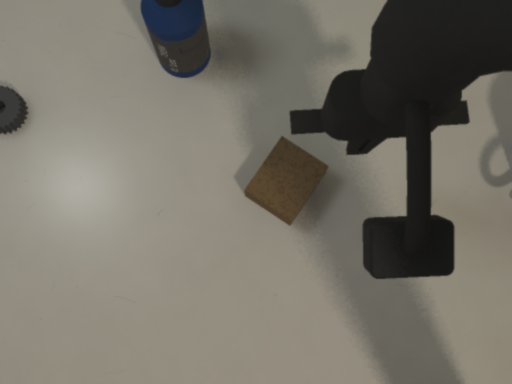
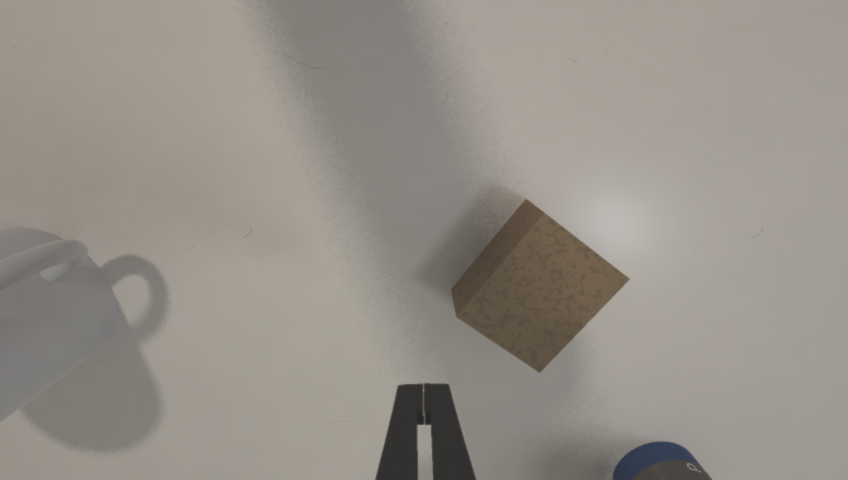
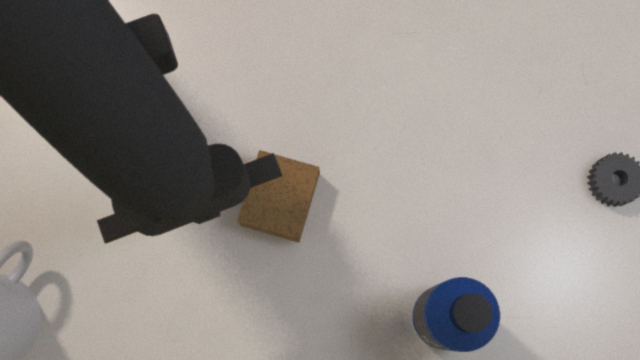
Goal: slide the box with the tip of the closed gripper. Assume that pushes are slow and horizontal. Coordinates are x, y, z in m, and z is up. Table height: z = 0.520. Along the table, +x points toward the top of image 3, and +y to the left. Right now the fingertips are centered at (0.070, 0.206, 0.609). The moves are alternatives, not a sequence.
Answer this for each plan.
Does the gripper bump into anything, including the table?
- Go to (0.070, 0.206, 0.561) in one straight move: No
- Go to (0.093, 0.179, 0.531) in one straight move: Yes
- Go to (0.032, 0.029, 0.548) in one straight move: No
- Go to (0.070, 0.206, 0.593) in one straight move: No
